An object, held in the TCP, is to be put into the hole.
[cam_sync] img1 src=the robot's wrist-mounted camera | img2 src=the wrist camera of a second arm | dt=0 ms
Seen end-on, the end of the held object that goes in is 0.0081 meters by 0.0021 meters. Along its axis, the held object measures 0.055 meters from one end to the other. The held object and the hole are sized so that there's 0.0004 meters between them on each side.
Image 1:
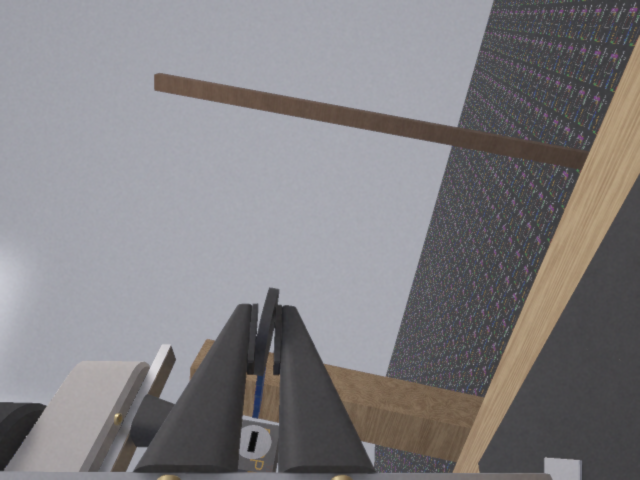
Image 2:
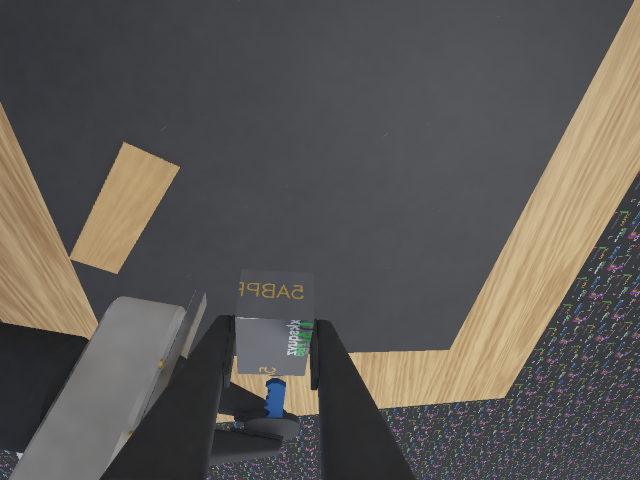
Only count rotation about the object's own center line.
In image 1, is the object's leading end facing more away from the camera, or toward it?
Away

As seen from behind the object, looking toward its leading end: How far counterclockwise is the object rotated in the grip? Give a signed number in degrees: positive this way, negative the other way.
-8.3

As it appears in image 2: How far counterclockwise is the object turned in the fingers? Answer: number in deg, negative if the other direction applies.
8.3

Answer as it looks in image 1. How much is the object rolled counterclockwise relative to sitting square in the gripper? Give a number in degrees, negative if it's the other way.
-8.3

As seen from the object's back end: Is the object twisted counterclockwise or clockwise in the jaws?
Clockwise
